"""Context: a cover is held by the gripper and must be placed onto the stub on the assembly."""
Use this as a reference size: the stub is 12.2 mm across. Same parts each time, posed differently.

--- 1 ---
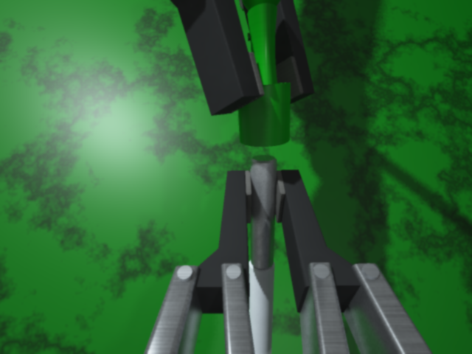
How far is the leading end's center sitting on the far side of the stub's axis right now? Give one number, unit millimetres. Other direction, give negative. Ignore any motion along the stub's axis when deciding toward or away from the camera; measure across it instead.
-1.6
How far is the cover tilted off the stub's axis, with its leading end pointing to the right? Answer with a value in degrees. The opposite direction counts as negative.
2
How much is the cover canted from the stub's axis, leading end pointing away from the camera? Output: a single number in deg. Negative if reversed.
2
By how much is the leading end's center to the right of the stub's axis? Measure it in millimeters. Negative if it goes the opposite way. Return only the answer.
0.2
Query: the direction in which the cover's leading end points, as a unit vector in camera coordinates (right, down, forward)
[0.06, 0.93, 0.35]

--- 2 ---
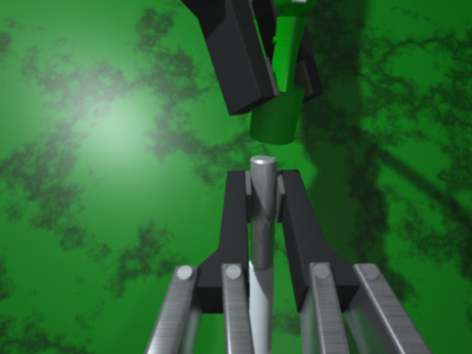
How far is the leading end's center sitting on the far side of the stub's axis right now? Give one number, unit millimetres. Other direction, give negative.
10.2
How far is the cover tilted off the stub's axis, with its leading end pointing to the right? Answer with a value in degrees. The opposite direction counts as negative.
-8
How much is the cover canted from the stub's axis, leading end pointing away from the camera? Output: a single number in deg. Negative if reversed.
10
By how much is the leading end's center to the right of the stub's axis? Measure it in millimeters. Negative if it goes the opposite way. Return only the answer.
3.3
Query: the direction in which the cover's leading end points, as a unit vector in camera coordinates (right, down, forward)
[-0.09, 0.87, 0.49]
